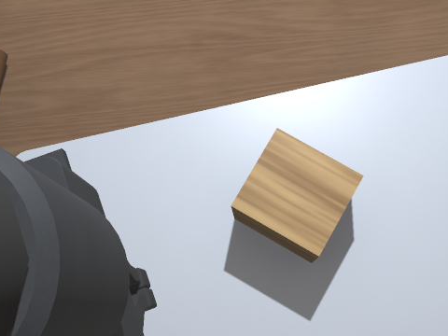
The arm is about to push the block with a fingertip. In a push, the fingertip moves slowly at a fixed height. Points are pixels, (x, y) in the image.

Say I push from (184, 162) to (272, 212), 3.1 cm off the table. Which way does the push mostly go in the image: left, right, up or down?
right

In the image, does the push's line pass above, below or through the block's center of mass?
Below it

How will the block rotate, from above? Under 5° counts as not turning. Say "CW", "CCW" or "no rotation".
CCW
